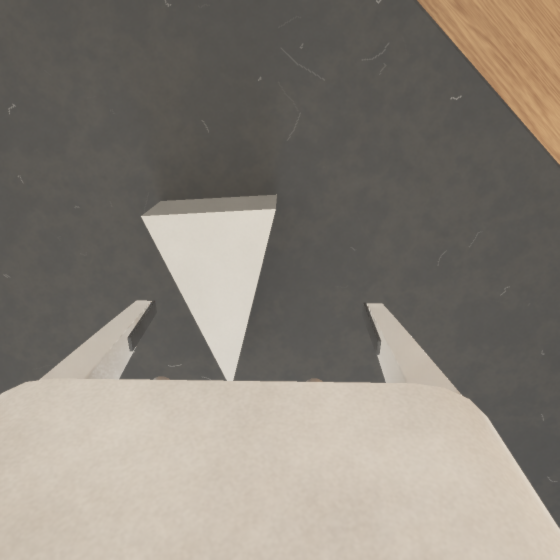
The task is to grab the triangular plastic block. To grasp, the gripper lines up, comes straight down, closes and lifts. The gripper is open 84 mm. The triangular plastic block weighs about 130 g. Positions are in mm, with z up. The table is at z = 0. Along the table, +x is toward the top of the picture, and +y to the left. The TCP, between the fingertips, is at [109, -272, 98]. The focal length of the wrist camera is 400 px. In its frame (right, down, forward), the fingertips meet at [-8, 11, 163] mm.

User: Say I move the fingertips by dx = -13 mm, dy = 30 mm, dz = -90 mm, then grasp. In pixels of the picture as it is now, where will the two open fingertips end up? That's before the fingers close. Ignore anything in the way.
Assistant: [153, 258] and [286, 259]

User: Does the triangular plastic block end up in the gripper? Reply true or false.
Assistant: true

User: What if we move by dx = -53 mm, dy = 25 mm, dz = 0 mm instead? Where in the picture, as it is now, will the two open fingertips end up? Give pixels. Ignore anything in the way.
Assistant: [117, 407] and [299, 410]

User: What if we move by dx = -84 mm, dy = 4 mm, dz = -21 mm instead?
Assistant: [179, 426] and [335, 428]

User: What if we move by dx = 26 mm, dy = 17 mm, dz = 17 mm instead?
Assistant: [82, 261] and [327, 264]

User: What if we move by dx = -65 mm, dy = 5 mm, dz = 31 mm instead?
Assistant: [141, 485] and [349, 488]
